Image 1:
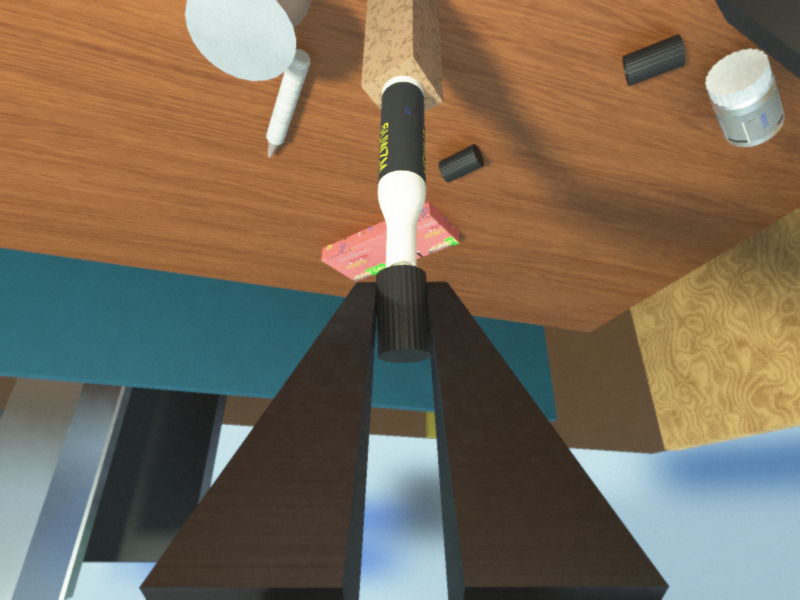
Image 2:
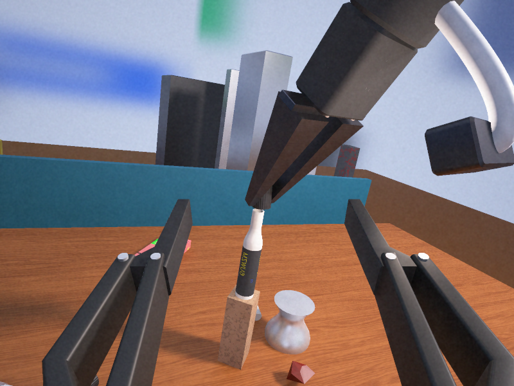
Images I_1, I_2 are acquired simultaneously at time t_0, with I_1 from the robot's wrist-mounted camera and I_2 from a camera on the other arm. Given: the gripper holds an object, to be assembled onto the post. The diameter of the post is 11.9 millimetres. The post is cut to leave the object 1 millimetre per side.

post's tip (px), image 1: (401, 268)
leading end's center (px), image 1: (401, 275)
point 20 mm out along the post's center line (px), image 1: (400, 315)
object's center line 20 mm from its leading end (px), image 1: (403, 325)
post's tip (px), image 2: (258, 210)
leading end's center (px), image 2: (261, 206)
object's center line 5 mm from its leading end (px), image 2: (261, 202)
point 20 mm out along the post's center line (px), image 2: (261, 192)
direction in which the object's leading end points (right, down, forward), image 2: [-0.06, 0.97, 0.23]
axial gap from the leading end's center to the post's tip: 5.1 mm
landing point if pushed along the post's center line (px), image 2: (260, 211)
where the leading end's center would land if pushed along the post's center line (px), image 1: (401, 264)
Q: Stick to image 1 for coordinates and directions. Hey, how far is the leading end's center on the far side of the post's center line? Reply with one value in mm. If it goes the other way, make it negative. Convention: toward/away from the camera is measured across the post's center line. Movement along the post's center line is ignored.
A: -3.2
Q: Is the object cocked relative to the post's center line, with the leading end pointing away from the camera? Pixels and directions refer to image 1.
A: no
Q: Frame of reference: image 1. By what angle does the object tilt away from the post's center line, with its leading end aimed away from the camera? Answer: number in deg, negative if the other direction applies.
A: -5
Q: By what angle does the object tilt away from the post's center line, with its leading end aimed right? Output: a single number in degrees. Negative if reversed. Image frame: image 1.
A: -3
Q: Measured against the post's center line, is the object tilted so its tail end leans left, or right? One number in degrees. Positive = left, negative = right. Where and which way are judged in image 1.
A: -3
